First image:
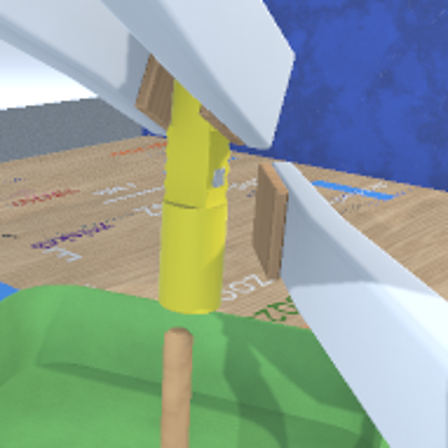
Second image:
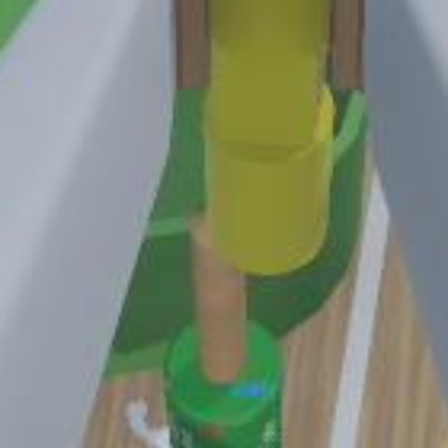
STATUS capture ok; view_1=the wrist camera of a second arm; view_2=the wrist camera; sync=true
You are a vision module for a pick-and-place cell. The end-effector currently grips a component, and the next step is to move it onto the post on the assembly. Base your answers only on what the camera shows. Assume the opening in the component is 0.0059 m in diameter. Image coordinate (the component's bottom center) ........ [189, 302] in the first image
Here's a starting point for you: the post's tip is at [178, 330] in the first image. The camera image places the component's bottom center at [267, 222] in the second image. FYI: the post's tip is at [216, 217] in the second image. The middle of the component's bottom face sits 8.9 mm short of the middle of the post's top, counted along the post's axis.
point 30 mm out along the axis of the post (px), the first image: [184, 177]
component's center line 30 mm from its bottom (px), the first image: [198, 137]
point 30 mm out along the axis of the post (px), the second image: [209, 43]
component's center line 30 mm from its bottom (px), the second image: [269, 30]
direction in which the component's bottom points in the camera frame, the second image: [0.00, 0.67, 0.75]
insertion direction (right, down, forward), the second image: [0.00, 0.65, 0.76]
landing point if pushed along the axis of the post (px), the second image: [267, 268]
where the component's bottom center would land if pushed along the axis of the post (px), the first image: [187, 348]
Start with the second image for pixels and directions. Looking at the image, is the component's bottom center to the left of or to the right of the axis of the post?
right
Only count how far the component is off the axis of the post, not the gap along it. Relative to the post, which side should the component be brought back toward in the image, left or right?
Left
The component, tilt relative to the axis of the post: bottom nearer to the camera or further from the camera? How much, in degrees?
nearer, 1.3°
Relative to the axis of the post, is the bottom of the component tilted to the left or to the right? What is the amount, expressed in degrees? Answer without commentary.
left, 0.3°
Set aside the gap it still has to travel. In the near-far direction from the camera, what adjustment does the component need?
Move it farther from the camera.
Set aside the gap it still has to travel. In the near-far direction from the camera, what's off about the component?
It's too near the camera.
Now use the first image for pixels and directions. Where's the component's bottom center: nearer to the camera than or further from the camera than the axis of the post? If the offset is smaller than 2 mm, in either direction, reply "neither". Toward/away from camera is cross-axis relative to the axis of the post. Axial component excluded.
nearer
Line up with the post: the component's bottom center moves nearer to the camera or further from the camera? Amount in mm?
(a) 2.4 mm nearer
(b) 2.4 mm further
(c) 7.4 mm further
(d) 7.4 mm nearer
c
